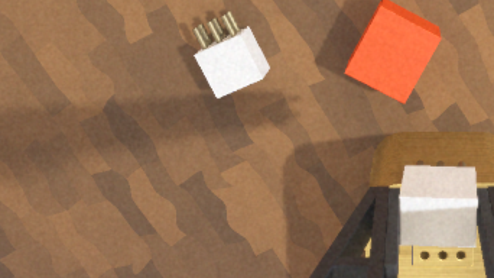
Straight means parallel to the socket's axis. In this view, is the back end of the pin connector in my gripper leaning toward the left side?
Yes
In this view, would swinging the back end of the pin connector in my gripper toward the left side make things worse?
Yes
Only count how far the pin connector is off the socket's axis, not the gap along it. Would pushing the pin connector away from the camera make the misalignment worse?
No
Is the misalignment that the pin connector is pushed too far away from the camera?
No
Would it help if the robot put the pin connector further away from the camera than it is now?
Yes
